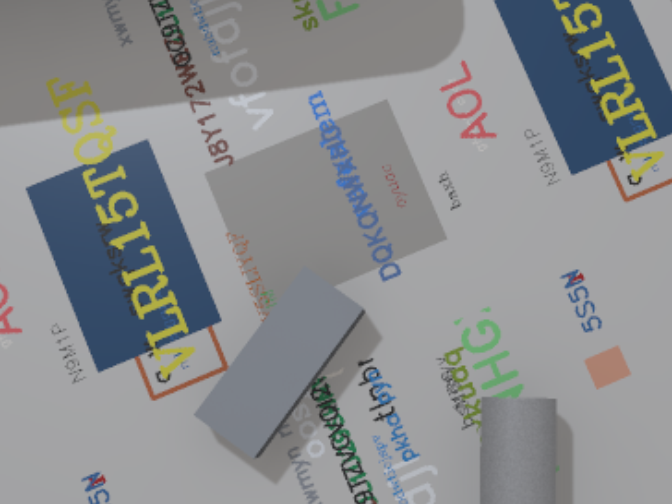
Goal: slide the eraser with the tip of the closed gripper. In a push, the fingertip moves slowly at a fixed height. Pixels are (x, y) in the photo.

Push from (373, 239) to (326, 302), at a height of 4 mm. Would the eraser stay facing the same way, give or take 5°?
Yes
